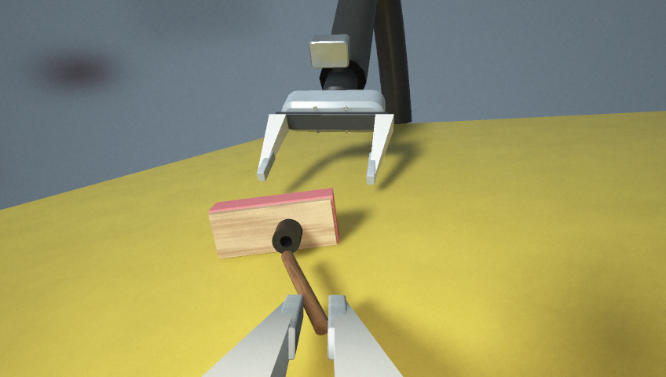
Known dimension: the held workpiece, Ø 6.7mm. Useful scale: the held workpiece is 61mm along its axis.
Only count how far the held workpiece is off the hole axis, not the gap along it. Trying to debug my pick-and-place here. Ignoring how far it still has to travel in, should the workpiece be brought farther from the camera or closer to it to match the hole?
Farther

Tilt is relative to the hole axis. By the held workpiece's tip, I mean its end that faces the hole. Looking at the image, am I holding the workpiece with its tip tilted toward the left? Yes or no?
Yes

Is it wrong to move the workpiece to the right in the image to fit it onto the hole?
Yes
